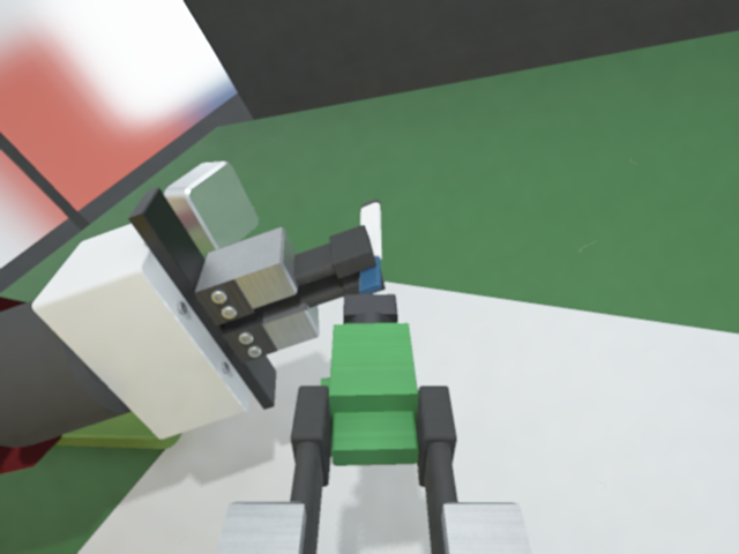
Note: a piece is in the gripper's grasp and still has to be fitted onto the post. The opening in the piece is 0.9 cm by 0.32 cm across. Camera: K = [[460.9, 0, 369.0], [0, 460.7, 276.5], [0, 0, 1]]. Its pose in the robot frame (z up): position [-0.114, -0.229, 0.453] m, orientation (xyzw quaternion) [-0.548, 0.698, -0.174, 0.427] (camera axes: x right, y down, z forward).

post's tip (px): (370, 290)
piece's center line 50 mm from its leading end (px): (373, 425)
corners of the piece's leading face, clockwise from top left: (343, 294), (396, 293), (395, 320), (344, 321)
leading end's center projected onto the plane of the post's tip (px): (370, 290)
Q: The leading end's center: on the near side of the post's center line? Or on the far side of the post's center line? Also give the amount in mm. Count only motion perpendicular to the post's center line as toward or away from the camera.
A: 0.0 mm
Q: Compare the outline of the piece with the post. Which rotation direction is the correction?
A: Counterclockwise
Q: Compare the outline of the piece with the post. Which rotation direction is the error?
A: Clockwise
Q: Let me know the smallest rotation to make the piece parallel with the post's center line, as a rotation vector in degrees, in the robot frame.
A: [0, 0, -2]
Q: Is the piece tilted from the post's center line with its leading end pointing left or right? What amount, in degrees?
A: left, 1°
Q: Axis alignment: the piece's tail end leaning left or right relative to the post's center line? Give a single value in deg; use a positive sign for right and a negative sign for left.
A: 1
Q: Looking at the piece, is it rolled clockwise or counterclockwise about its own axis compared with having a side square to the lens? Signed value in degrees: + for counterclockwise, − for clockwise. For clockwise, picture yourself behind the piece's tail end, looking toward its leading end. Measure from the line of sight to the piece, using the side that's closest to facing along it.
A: -1
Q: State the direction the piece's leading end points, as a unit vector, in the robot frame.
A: [1.00, 0.00, -0.03]
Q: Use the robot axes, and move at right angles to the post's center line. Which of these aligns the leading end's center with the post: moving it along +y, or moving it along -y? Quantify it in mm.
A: -y, 0.1 mm
